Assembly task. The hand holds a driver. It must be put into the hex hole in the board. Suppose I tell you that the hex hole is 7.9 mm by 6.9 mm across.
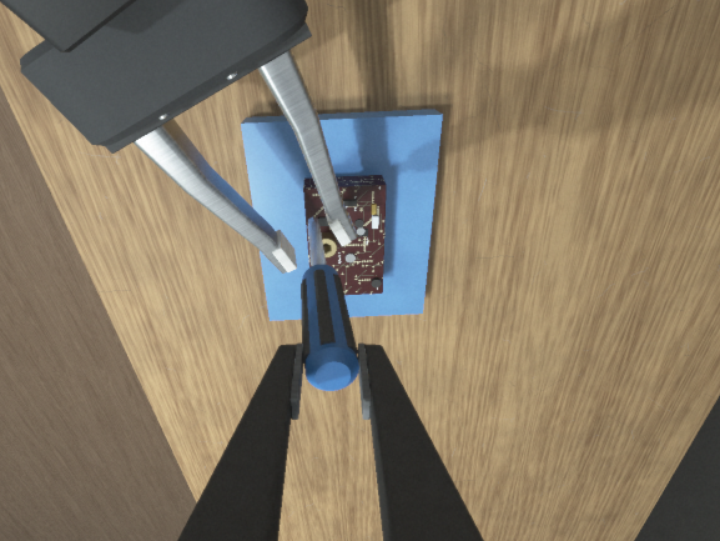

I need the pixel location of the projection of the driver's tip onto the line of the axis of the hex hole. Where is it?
(326, 257)

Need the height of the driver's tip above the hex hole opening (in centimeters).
1.20 cm

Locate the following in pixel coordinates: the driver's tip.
(313, 222)

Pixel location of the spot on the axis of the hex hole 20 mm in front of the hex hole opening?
(326, 263)

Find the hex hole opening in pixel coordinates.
(326, 248)

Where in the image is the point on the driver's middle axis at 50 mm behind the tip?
(317, 252)

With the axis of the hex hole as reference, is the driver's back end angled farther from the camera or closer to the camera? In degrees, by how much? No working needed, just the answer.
closer, 6.7 degrees

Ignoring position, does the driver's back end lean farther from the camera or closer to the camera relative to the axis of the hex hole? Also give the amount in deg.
closer, 6.7 degrees

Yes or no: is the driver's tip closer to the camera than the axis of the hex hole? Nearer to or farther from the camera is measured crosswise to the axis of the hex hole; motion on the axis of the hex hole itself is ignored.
yes

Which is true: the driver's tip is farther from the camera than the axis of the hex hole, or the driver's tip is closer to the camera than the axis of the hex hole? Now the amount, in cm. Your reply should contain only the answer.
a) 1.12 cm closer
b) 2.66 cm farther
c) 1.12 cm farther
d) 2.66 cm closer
d

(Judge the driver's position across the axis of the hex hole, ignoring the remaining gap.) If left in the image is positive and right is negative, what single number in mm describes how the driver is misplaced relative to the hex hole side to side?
+8.6 mm

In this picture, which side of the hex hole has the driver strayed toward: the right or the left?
It has strayed toward the left.

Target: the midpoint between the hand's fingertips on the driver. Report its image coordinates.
(330, 351)

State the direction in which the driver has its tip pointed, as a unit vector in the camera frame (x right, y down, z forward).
[-0.08, -0.38, 0.92]

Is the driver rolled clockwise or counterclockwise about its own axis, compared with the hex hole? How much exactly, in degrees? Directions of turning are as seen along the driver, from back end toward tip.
Unclear from this view: somewhere between 28.0 degrees clockwise and 3.0 degrees counterclockwise. A closer look or another angle would help.

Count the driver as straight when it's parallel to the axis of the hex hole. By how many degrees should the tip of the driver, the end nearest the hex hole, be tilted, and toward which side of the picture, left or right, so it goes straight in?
3.3° to the right

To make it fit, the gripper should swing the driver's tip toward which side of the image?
Right

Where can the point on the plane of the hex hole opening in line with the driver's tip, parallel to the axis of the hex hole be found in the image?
(313, 214)

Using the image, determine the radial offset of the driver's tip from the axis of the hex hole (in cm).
2.80 cm
